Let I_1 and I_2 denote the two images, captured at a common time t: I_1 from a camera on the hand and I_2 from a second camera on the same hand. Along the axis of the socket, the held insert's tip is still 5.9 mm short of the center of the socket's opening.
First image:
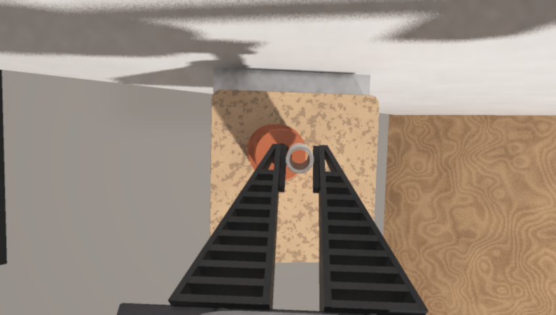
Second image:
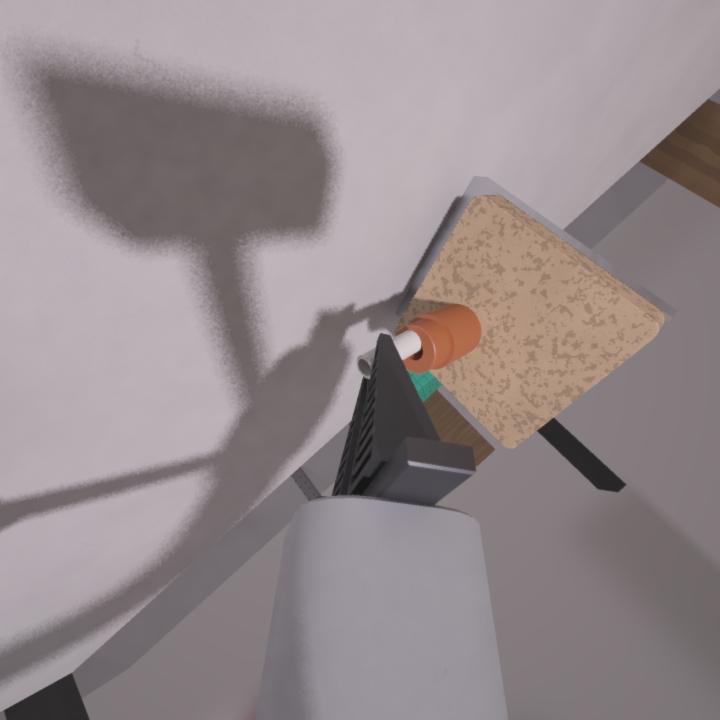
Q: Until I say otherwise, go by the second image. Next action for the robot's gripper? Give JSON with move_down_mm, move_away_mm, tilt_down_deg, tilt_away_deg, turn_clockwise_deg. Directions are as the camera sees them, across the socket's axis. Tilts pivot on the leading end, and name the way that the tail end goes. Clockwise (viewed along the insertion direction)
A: {"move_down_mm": 3.6, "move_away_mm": 6.1, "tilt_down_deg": -4, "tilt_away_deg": -8, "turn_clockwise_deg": 0}
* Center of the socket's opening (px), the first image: [280, 154]
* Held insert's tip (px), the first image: [299, 154]
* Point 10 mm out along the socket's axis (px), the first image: [283, 156]
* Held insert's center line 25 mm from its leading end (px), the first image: [299, 159]
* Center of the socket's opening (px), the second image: [413, 349]
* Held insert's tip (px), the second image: [412, 341]
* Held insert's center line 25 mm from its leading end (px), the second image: [368, 365]
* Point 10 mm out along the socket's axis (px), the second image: [399, 356]
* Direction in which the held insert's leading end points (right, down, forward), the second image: [0.73, -0.39, 0.56]
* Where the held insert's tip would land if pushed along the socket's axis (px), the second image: [420, 337]
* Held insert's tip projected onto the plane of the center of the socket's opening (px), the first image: [297, 153]
